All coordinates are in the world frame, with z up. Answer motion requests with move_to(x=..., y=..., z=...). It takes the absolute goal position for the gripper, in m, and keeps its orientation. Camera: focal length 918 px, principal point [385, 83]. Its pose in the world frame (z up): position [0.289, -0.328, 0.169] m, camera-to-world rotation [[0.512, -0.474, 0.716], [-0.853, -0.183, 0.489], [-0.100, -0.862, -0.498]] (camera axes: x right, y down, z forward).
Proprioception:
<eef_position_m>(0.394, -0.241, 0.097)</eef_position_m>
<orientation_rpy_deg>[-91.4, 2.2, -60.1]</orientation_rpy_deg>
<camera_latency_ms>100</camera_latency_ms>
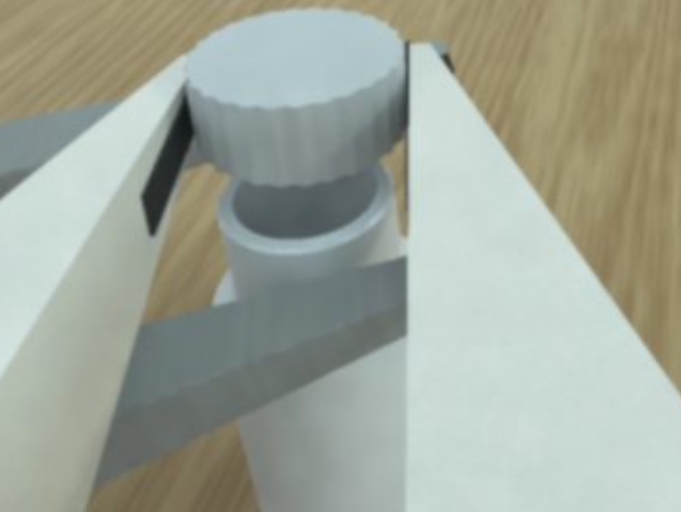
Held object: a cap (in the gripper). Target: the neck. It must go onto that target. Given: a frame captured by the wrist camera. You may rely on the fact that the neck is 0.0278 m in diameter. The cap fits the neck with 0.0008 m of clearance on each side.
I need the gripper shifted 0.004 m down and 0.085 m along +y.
move_to(x=0.394, y=-0.156, z=0.093)

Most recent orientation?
[-91.4, 2.2, -60.1]
